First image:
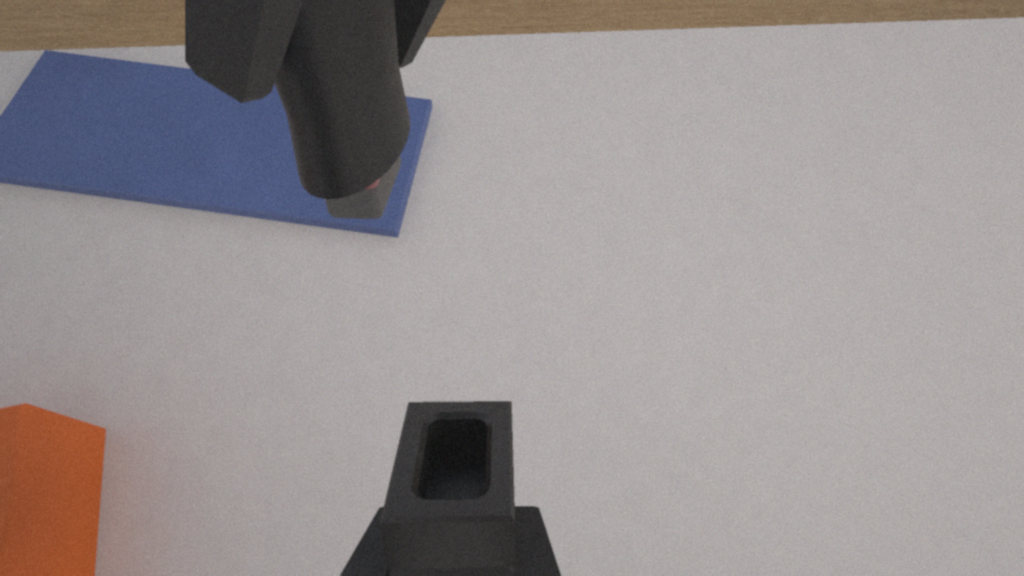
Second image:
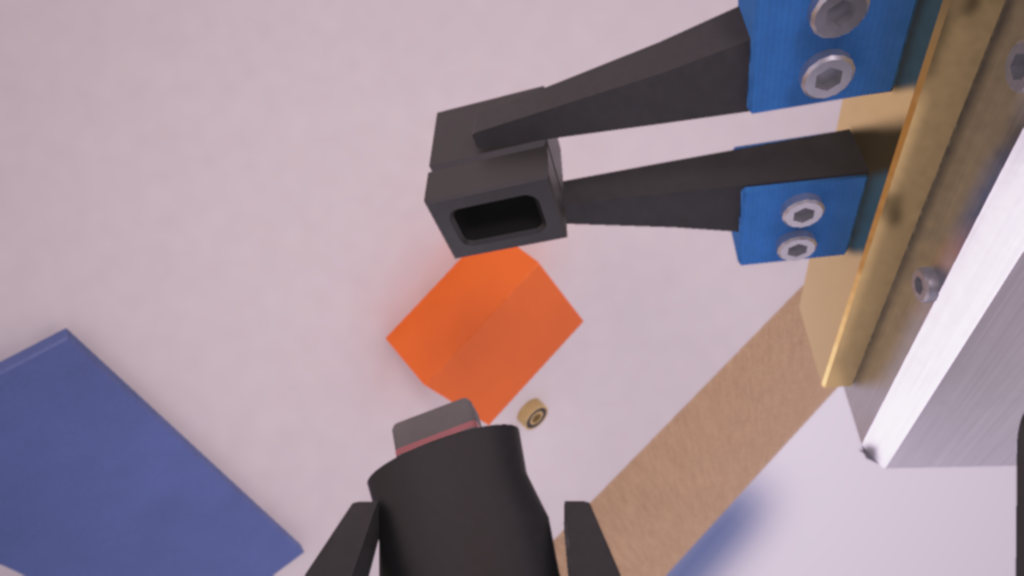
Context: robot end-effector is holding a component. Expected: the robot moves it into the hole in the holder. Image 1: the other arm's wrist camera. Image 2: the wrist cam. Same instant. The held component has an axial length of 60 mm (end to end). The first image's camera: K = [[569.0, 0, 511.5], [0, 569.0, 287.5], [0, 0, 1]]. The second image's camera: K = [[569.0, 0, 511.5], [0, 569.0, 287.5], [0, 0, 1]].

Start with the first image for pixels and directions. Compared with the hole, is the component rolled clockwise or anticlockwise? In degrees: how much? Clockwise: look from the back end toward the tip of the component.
clockwise, 4°
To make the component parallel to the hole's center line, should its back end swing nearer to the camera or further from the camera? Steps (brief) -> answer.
If it were straight, the component would be seen about 74° from end-on
It's seen about 58° from end-on
Its back end leans 74 - 58 = 16° nearer to the camera, so its tip points further from the camera
Final answer: further
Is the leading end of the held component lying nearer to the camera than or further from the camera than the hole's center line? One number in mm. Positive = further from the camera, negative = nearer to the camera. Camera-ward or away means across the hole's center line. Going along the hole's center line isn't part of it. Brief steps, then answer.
The first image: tip at x=367, y=189, hole at x=454, y=451
The second image: tip at x=435, y=419, hole at x=498, y=221
Let g be the gap along the axis, d the offset away from the first image's camera, and s the offset to the right in the first image
s ≈ -6.8 mm
In the first image it looks 27.7 mm out along the axis: 0.74 g + 0.67 d + 0.05 s = 27.7
In the second image it looks -7.7 mm across the axis (right is positive): -0.88 d - 0.48 s = -7.7
Solving: g = 26.6 mm, d = 12.5 mm
Final answer: 12.5
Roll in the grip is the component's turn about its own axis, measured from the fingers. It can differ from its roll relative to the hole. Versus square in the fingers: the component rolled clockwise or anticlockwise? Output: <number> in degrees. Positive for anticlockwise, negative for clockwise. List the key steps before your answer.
Across its tip, its midline runs from x=343, y=188 to x=391, y=189
Square in the fingers, that would run from x=345, y=185 to x=390, y=192
So it's rolled about 12° anticlockwise
Final answer: 12
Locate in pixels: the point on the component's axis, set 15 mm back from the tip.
x=338, y=45
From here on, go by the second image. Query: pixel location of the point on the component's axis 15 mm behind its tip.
x=459, y=526
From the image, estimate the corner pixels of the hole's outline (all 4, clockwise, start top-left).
x=450, y=213, x=533, y=196, x=544, y=229, x=466, y=244
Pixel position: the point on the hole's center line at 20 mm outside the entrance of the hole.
x=494, y=332
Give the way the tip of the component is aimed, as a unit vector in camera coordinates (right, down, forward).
[-0.28, -0.70, 0.66]
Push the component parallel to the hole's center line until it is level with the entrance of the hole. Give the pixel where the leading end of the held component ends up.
x=449, y=272
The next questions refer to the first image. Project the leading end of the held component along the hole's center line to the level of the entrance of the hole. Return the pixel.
x=390, y=391
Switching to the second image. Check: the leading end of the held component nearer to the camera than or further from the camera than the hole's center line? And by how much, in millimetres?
further, 12.4 mm
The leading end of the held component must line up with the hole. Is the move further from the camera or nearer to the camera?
nearer
